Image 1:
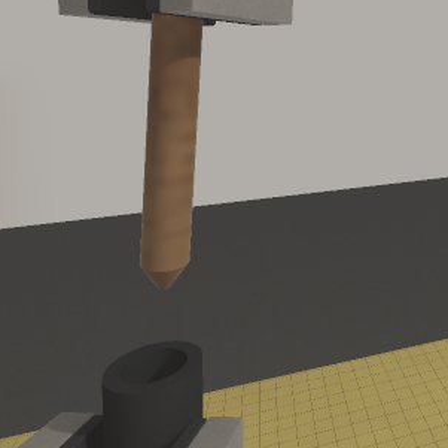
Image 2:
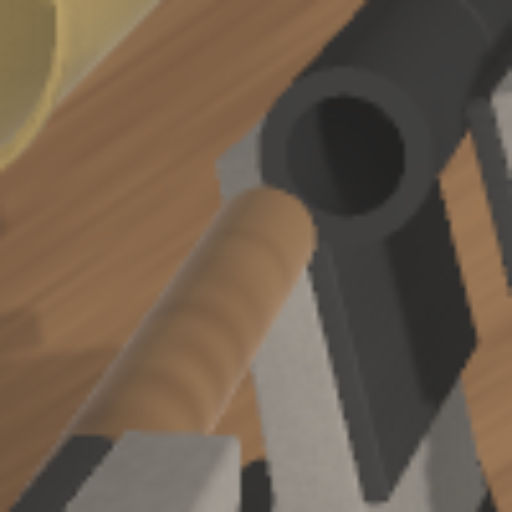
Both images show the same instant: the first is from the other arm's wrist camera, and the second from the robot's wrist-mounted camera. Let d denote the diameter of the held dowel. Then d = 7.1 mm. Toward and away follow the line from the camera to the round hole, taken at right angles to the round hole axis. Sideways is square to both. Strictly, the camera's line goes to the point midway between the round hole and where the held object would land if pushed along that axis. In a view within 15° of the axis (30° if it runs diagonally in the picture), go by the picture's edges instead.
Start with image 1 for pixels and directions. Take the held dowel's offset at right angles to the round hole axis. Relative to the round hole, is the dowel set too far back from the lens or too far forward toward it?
Too far back from the lens, 1.5 mm.
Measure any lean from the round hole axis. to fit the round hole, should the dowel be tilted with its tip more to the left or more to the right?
right
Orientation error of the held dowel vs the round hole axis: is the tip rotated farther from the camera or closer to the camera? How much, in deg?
4 deg farther
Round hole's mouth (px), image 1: (154, 365)
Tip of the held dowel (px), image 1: (163, 287)
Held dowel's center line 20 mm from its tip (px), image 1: (170, 165)
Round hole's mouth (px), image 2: (345, 156)
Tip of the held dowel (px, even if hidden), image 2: (283, 206)
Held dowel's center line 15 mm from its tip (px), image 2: (203, 332)
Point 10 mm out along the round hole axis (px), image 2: (292, 224)
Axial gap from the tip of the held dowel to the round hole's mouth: 11.5 mm
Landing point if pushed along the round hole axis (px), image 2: (345, 128)
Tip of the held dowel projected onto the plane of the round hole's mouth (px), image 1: (165, 357)
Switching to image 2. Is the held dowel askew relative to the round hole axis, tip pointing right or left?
Left
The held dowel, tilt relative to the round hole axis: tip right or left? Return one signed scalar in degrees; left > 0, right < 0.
4
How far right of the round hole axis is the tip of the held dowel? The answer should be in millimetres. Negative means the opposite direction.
-1.3
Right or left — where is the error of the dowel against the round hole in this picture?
Left
